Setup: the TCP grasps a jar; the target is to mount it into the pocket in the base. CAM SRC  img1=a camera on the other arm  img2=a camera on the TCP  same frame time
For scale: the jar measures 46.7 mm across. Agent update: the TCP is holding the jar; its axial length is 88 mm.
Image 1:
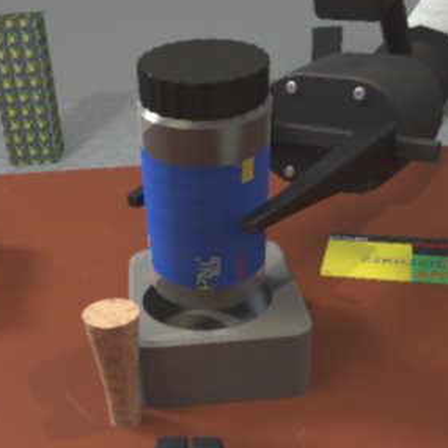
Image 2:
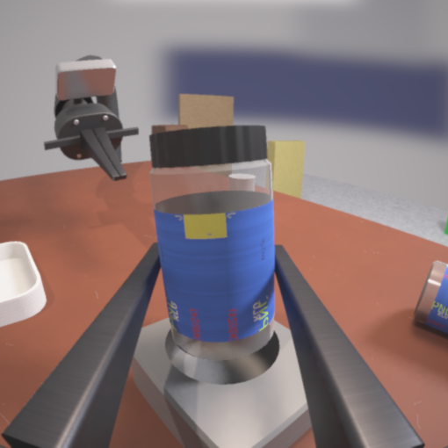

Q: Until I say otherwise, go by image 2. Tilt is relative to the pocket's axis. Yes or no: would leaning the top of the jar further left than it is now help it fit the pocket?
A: no
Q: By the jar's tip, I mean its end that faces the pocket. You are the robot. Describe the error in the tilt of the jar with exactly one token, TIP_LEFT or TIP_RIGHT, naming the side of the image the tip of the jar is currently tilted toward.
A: TIP_RIGHT
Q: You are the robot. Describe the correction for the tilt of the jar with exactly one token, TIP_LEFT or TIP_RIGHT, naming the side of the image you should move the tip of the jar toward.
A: TIP_LEFT
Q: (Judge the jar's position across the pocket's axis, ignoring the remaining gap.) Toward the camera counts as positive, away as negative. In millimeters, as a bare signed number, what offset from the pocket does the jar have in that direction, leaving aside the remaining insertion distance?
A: 1.4
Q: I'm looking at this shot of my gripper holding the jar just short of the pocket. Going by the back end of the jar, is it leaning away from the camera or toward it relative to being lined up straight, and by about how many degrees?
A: Away from the camera, 5.3°
